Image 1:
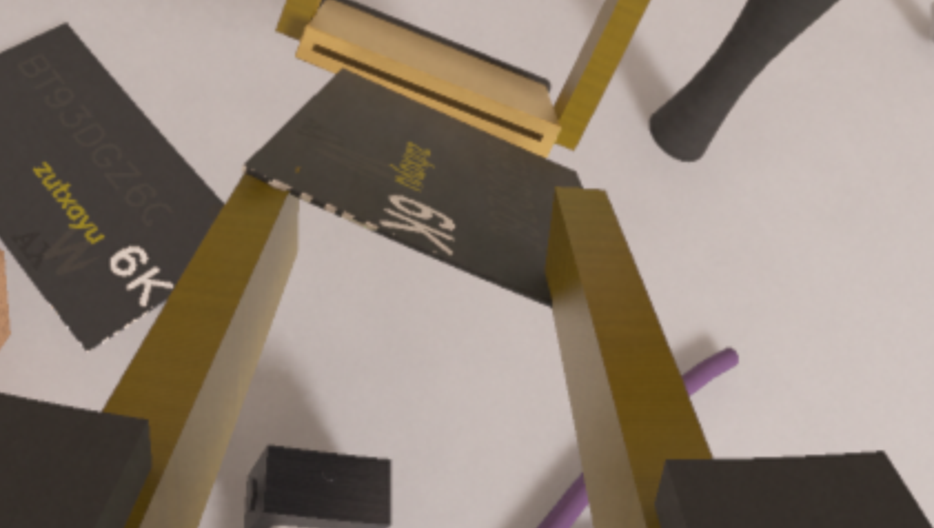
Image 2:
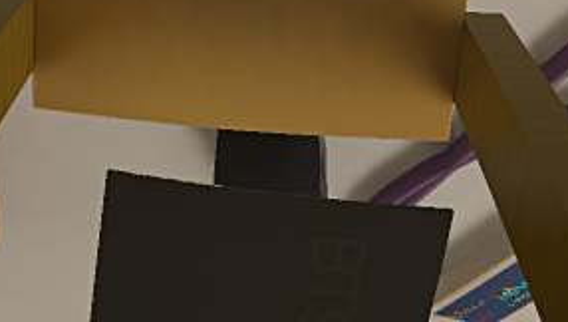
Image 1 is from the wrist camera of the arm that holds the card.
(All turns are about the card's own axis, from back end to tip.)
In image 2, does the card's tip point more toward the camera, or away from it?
toward
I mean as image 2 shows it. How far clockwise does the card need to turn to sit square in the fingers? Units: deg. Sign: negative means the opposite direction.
20
